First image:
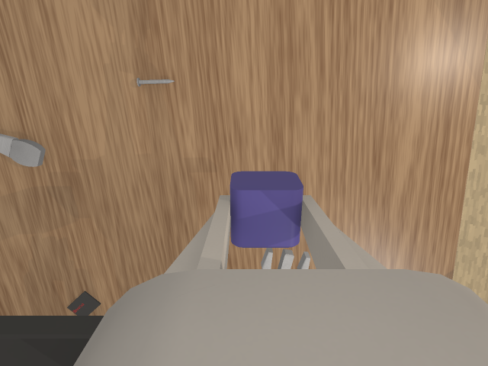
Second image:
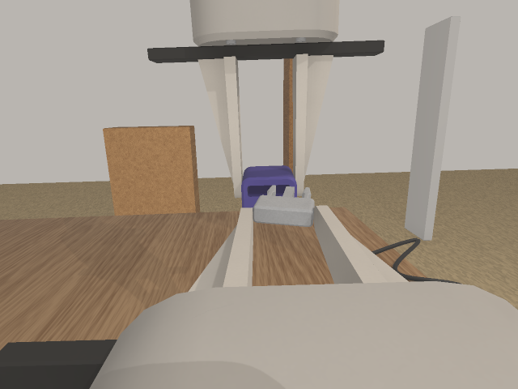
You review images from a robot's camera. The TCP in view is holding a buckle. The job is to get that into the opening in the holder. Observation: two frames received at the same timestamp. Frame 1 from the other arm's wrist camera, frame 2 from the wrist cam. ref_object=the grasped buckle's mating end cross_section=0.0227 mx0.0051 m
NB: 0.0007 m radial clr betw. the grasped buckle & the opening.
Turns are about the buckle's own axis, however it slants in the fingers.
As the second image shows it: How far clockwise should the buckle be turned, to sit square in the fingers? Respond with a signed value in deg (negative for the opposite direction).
-2
